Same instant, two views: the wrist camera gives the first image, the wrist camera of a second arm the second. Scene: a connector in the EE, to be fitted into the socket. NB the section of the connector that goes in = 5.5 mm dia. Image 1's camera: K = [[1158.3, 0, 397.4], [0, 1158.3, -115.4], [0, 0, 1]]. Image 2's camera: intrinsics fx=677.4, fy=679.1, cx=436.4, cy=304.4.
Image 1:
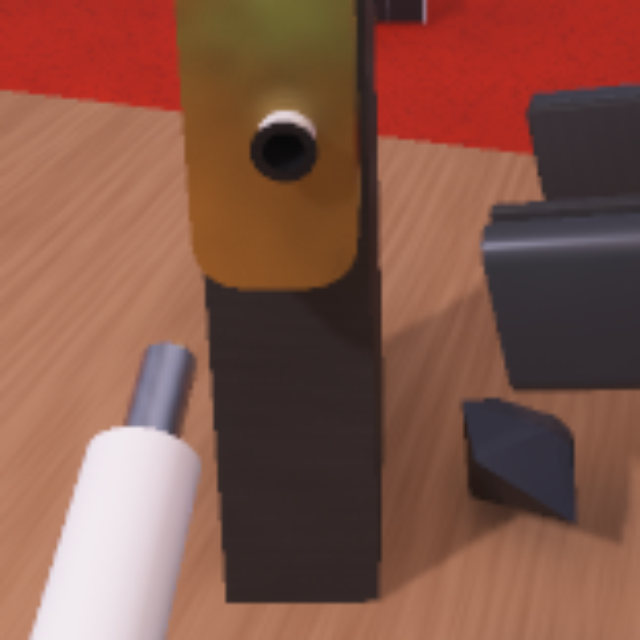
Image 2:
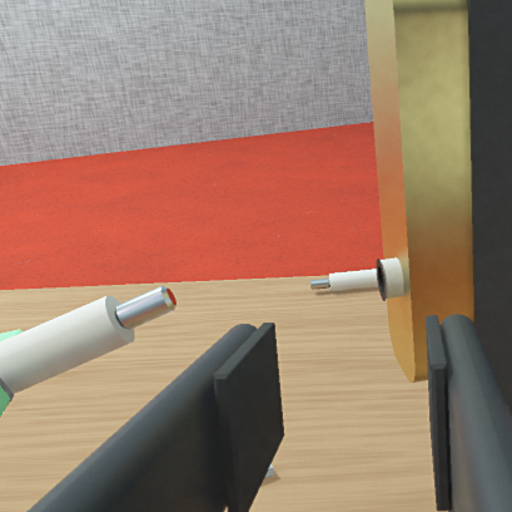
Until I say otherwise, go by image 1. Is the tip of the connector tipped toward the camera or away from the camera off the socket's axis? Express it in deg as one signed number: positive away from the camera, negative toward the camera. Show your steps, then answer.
If it were straight, the connector would be seen about 38° from end-on
It's seen about 57° from end-on
Its tail end leans 57 - 38 = 19° away from the camera, so its tip points toward the camera
Answer: -19
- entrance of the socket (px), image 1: [283, 151]
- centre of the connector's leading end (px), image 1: [171, 353]
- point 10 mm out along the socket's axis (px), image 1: [276, 190]
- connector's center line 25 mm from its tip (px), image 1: [101, 627]
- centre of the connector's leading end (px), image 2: [171, 296]
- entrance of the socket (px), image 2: [381, 279]
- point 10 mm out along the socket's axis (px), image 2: [333, 286]
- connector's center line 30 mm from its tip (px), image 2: [30, 358]
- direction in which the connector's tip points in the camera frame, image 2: [0.91, -0.41, 0.07]
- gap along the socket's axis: 41.7 mm
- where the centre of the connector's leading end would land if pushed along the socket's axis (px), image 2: [373, 267]
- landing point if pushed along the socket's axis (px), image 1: [231, 150]
